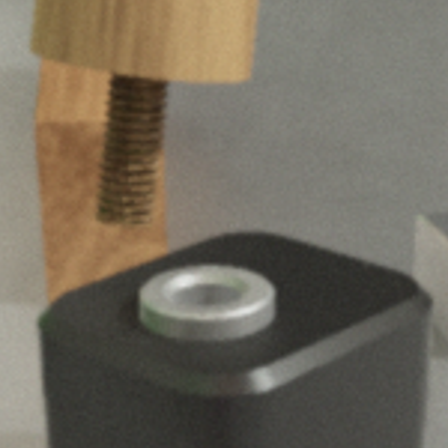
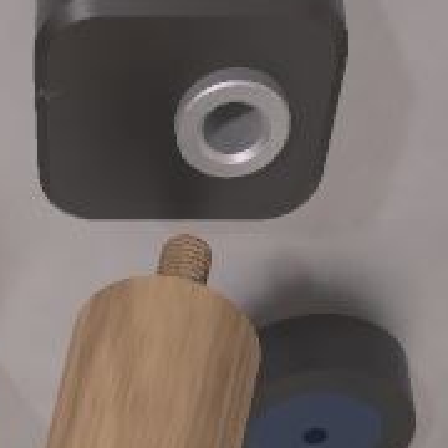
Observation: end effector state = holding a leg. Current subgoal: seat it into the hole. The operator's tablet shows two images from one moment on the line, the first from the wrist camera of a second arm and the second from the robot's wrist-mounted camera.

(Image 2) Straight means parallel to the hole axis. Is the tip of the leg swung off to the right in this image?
Yes.
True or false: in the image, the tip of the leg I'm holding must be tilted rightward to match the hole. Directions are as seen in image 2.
False
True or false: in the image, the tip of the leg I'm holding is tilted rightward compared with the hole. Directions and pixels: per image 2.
True
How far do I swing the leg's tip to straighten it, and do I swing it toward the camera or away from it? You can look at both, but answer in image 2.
2°, toward the camera
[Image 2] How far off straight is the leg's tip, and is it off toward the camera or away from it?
2°, away from the camera
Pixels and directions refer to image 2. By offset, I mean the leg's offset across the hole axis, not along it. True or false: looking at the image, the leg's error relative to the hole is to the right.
False
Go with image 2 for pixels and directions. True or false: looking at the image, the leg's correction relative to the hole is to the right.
True
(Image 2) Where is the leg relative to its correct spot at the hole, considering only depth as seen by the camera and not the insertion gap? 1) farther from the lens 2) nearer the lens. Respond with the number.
1
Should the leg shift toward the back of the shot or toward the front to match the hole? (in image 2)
Toward the front
